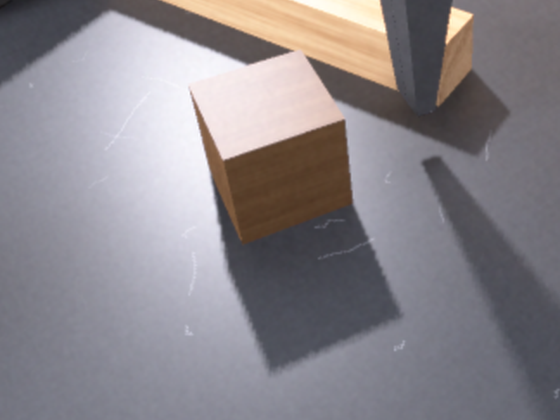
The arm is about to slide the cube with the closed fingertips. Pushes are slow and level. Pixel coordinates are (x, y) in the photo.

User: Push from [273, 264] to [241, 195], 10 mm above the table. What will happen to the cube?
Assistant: It slides, and turns clockwise by about 25° (seen from above).
